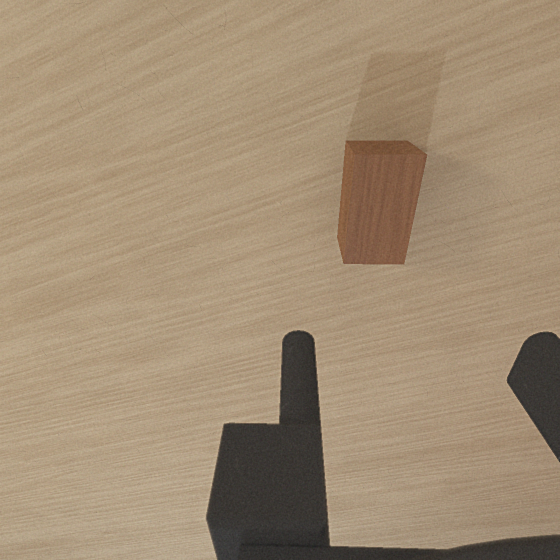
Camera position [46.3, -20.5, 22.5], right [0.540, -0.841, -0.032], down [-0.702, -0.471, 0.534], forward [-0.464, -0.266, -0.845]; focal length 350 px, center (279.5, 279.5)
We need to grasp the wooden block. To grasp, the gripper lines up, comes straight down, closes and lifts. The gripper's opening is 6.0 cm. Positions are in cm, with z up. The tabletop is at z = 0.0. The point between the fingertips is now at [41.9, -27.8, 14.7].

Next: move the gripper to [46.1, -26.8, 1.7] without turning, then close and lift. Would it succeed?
Yes

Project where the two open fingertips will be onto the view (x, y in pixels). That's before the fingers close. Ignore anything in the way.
[331, 137] and [441, 135]

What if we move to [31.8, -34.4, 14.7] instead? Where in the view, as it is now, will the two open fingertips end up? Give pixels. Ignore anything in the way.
[303, 537] and [427, 540]

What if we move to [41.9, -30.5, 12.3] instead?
[367, 342] and [527, 343]
